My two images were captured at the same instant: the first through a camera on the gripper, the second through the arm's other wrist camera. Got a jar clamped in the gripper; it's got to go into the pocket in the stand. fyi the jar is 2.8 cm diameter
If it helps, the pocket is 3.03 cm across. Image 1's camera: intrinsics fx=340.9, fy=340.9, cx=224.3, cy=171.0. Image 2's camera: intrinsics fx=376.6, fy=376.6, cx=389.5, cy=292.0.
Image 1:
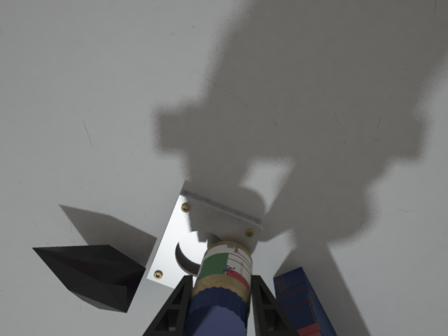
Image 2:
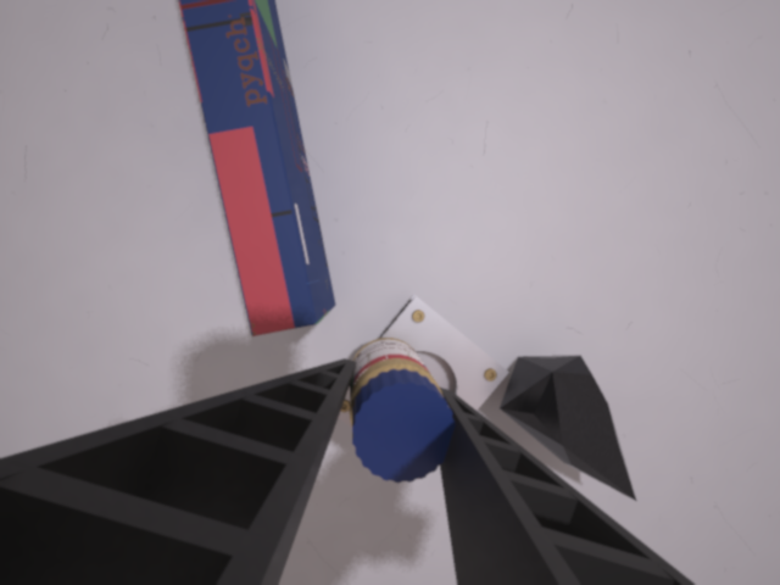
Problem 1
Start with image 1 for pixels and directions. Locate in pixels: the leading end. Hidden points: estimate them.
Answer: (227, 261)
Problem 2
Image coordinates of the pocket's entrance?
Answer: (201, 255)
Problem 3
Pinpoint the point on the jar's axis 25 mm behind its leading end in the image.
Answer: (222, 289)
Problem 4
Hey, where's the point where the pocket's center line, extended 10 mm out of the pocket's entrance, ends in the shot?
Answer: (199, 265)
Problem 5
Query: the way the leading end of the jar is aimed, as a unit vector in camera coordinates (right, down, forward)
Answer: [0.11, -0.31, 0.94]
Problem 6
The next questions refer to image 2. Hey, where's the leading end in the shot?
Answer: (386, 371)
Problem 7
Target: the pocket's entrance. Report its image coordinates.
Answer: (419, 388)
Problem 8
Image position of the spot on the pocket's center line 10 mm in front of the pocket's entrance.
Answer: (422, 397)
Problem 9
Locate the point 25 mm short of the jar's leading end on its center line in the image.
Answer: (392, 394)
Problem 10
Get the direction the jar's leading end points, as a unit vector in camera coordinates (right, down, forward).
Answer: [-0.10, -0.09, 0.99]
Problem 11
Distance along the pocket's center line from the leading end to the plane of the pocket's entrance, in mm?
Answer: 0.9 mm
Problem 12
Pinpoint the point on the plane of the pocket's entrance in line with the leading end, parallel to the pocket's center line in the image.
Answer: (386, 370)
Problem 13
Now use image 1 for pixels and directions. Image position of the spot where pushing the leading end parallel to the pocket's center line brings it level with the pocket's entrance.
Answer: (227, 260)
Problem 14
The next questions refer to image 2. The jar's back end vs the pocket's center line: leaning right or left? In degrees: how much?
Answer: 3° right
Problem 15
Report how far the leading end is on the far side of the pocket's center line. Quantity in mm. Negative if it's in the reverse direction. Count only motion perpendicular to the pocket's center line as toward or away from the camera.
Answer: -10.1
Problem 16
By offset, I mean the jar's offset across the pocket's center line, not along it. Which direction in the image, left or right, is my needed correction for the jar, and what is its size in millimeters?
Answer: Right, 11.3 mm
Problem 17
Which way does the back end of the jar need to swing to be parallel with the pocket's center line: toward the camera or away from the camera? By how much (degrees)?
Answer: 2° toward
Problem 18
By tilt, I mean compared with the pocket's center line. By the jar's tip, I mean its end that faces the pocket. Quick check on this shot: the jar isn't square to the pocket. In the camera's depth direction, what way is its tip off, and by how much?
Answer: Toward the camera, 2°
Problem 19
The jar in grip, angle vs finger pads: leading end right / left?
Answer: Left
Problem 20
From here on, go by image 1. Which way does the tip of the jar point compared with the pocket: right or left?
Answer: Right
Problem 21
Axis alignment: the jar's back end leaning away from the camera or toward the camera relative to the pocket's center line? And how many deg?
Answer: 1° away
